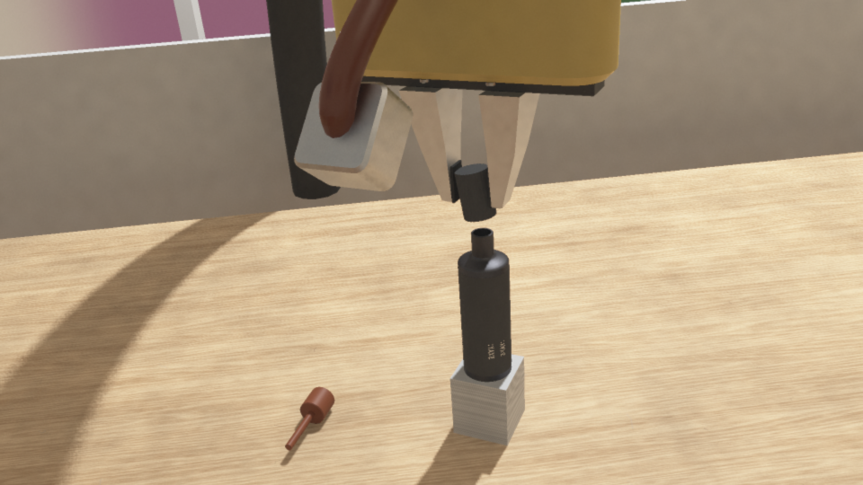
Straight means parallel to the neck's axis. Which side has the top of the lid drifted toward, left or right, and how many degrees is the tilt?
Left, 8°
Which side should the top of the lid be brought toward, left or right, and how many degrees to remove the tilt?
Right, 8°
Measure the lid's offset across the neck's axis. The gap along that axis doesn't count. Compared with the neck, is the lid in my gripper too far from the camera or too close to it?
It's too close to the camera.
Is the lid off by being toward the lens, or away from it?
Toward the lens, 2.1 mm.
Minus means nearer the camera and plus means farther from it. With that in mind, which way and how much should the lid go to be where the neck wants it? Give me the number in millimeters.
+2.1 mm
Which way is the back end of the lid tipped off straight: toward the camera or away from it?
The back end is tipped away from the camera.
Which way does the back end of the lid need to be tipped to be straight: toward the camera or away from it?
The back end needs to be tipped toward the camera.
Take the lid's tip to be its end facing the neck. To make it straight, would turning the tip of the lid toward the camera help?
No
